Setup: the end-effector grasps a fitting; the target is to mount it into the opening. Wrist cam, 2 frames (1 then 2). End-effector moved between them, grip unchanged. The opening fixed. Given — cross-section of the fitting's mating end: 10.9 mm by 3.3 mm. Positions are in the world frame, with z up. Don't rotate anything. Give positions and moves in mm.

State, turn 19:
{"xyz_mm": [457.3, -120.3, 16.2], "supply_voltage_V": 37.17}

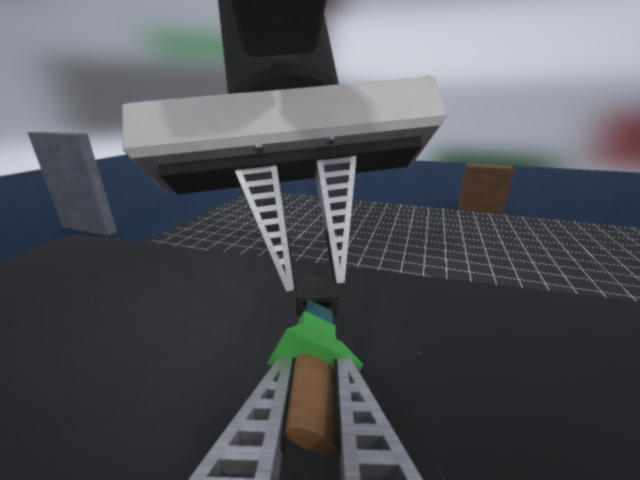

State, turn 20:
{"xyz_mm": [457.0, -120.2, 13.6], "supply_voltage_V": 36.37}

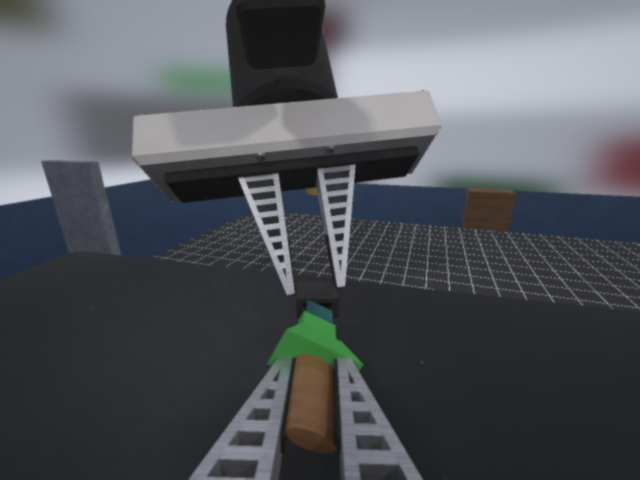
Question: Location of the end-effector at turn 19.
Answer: [457.3, -120.3, 16.2]

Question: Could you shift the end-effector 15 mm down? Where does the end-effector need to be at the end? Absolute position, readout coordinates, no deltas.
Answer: [457.0, -120.2, -1.4]
